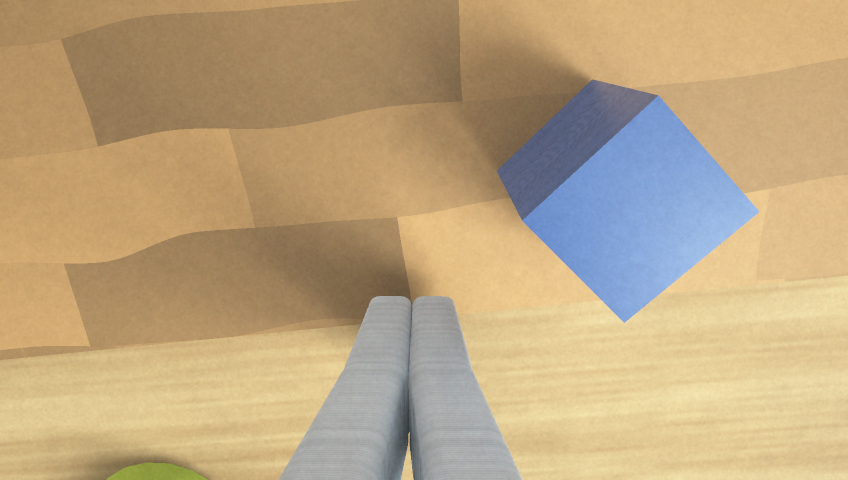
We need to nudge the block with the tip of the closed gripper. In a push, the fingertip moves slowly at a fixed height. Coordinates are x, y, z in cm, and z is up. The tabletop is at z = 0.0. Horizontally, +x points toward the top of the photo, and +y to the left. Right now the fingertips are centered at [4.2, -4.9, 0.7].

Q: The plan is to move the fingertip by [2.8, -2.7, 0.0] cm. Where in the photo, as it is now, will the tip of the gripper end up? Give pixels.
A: [551, 208]

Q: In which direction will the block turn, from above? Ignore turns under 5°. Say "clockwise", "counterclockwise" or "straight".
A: straight
